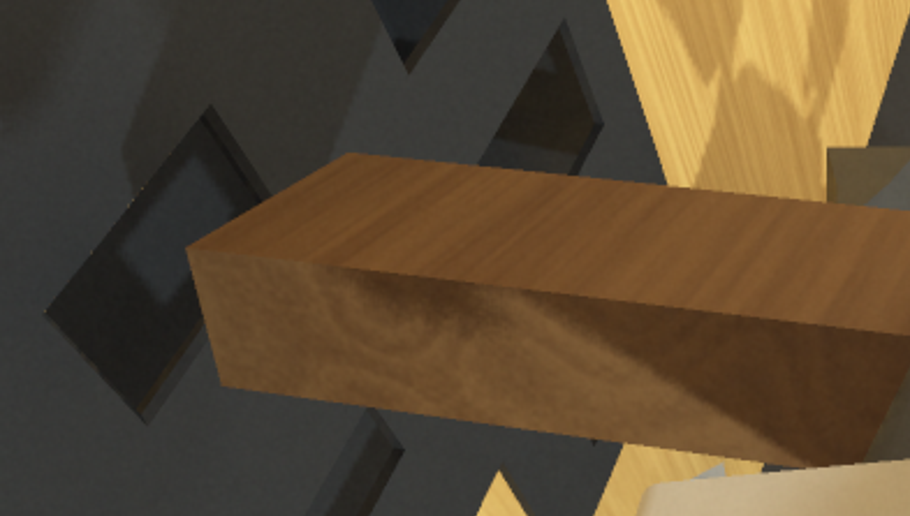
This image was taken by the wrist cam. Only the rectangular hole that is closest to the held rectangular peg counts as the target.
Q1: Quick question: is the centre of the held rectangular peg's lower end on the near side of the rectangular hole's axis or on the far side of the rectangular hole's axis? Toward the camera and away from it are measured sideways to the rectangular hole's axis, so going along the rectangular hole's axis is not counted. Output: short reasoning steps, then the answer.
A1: Tip at [288, 262], rectangular hole at [179, 262]
Gap along the axis ≈ 12.9 mm
Pushed straight in, it lands at [198, 251]
Its miss has a component of 16.3 px to the far side
Scale that way ≈ 5.86 px/mm
Offset = 16.3 / 5.86 = 2.8 mm
=> far side
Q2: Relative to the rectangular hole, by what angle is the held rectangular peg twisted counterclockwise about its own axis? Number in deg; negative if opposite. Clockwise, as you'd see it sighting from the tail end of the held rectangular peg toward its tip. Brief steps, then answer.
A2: Across its tip, its midline runs from [273, 196] to [302, 326]
Matched to the rectangular hole, that would run from [254, 213] to [319, 307]
So it's rolled about 24° clockwise
=> -24
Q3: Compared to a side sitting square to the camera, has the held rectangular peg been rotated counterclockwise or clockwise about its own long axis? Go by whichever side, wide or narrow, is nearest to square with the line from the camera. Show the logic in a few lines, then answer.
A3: Across its tip, its midline runs from [273, 196] to [302, 326]
Square to the camera, that would run from [299, 191] to [277, 334]
So it's rolled about 30° counterclockwise
=> counterclockwise
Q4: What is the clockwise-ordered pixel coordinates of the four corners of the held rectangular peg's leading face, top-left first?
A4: [185, 247], [348, 152], [372, 275], [221, 386]
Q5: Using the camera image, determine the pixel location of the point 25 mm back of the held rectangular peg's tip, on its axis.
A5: [470, 285]
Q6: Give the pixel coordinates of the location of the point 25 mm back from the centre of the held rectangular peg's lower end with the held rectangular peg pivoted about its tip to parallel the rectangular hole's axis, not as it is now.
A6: [470, 285]
